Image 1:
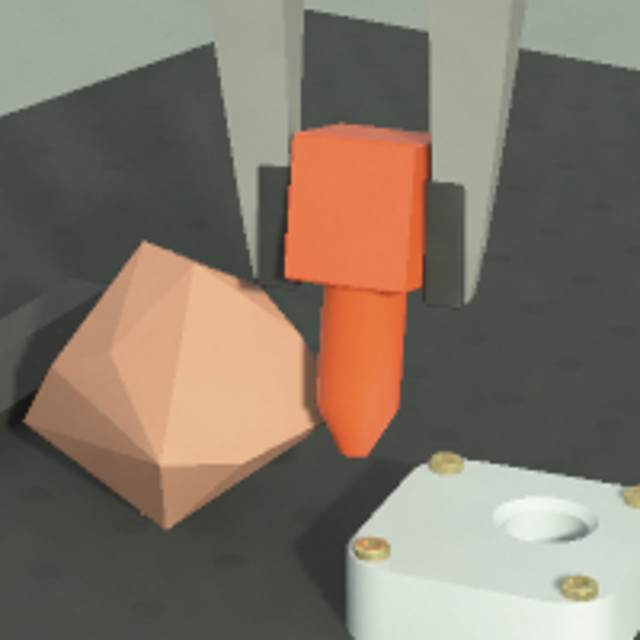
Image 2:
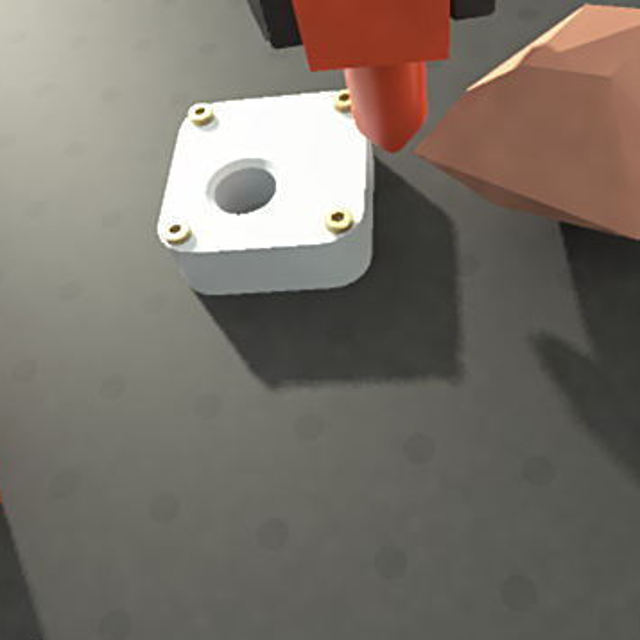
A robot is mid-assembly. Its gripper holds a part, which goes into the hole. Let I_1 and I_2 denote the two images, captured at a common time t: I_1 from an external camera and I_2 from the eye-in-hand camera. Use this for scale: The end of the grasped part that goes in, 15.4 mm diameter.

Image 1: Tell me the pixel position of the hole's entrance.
(545,519)

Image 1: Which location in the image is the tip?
(353,453)

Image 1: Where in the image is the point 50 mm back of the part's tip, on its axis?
(372,188)

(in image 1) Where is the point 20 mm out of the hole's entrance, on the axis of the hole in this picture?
(548,418)

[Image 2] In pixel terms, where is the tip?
(393,143)

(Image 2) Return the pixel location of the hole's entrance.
(243,185)

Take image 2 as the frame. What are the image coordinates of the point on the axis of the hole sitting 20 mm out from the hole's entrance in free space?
(214,111)

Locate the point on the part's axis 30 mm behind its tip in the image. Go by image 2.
(380,27)

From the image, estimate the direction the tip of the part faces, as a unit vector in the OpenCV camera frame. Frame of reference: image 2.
[0.11, 0.25, 0.96]

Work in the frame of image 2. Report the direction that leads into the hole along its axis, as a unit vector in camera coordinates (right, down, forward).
[0.11, 0.44, 0.89]

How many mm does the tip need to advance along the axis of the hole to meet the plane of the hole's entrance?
7.2 mm

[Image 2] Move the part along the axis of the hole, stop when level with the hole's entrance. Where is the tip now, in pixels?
(395,169)

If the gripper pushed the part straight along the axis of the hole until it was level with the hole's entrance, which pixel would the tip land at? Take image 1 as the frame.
(353,488)

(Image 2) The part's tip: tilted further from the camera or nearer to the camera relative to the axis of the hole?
further

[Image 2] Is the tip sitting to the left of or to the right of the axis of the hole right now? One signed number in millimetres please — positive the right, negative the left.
36.2

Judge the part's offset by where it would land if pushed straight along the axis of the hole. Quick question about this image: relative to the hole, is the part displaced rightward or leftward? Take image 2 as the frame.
It's displaced rightward.

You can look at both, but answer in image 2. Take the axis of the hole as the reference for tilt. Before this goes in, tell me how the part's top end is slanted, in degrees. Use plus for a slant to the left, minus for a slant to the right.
+2°

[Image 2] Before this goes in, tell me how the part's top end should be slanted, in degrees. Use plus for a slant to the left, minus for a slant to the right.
-2°

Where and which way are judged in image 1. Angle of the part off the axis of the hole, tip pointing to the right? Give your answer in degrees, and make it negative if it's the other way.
-3

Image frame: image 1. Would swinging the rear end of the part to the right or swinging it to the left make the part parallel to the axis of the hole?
left

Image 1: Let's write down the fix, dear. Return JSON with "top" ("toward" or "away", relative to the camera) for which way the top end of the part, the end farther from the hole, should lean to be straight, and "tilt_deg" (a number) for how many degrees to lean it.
{"top": "toward", "tilt_deg": 11}

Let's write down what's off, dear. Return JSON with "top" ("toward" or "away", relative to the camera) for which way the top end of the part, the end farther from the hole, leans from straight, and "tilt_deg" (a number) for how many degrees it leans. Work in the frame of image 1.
{"top": "away", "tilt_deg": 11}
